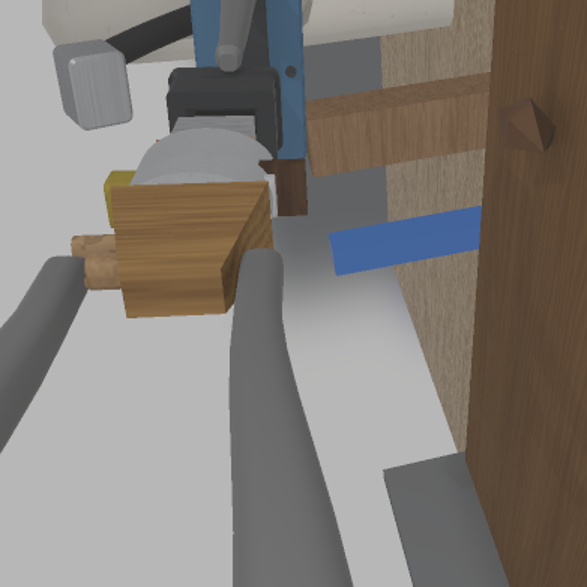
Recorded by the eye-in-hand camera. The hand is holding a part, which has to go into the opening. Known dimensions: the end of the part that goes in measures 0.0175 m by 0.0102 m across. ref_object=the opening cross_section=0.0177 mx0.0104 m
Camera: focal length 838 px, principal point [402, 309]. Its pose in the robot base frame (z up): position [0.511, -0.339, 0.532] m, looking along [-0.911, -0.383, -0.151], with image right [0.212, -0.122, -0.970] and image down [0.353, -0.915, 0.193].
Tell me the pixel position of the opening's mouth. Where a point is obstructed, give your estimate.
[223, 130]
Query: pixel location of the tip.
[219, 133]
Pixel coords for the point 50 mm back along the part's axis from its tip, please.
[196, 214]
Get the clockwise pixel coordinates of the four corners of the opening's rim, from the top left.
[188, 112], [254, 111], [257, 148], [192, 149]
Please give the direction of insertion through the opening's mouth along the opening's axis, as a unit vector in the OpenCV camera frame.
[-0.13, -0.48, 0.87]
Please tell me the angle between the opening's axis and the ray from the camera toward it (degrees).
17°
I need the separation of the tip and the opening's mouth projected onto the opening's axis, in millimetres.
27 mm
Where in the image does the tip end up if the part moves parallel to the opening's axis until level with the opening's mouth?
[226, 104]
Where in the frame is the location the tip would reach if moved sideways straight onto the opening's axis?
[216, 162]
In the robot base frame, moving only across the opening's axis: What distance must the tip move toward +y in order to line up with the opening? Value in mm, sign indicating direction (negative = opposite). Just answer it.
-7
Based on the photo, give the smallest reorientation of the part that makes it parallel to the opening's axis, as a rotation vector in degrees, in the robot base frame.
[0, 1, 0]
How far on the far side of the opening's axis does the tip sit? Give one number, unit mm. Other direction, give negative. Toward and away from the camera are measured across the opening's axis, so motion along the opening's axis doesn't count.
-7
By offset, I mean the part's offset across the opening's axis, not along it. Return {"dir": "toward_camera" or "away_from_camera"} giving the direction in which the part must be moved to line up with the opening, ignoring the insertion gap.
{"dir": "away_from_camera"}
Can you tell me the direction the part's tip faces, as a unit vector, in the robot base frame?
[-0.98, 0.12, -0.13]
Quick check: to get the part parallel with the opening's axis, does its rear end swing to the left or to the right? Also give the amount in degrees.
right, 1°
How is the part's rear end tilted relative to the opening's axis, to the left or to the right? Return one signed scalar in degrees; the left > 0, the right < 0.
1
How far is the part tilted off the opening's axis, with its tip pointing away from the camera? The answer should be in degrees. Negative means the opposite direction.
-1
